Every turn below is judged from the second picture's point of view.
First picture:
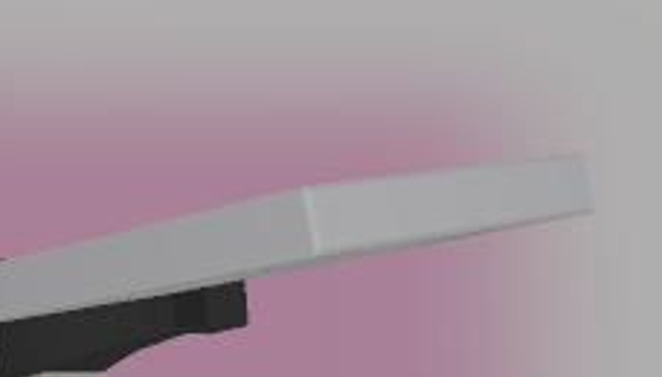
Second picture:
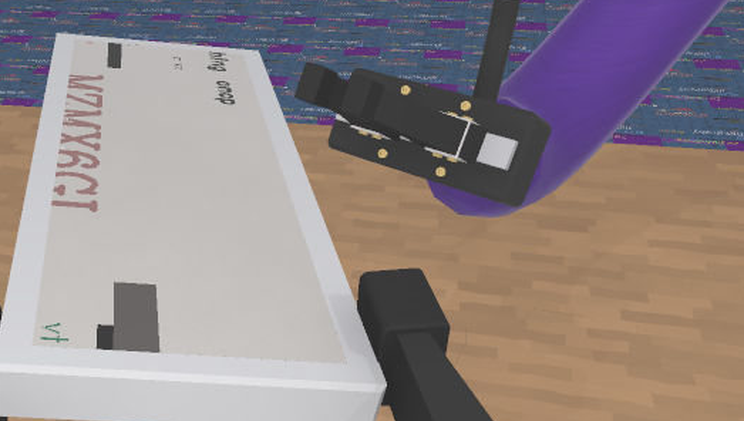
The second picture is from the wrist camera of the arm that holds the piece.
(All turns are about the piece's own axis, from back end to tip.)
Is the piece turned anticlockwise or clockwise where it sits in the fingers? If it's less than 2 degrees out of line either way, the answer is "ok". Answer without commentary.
clockwise

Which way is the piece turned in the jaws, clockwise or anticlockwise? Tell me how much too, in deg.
clockwise, 9.6 degrees
